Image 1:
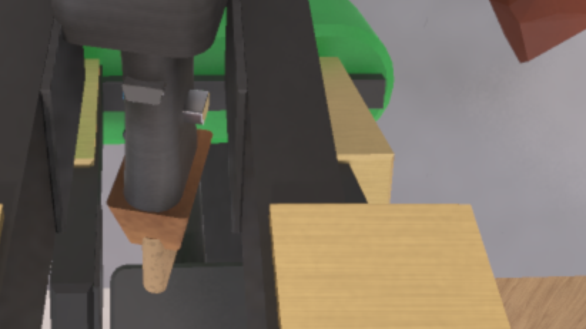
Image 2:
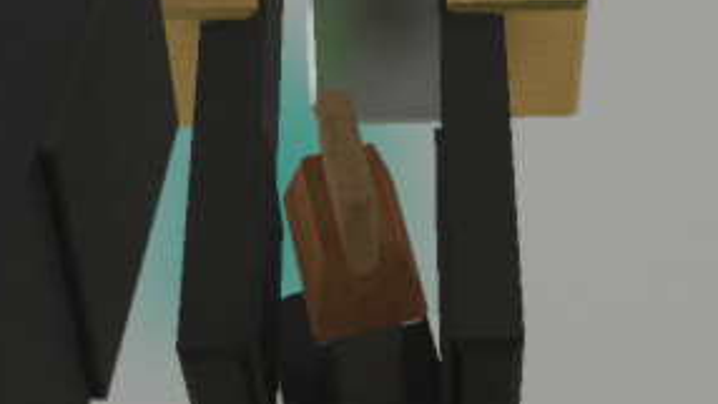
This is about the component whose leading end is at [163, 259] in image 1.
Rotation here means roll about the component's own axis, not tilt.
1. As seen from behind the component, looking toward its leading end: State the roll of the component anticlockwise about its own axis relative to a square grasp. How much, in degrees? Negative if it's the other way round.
-12
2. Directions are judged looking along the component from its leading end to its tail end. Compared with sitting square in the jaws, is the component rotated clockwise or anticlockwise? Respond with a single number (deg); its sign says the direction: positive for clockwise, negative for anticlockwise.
-12
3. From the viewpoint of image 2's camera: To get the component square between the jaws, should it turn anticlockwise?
No
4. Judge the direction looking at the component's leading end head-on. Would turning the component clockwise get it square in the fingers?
Yes
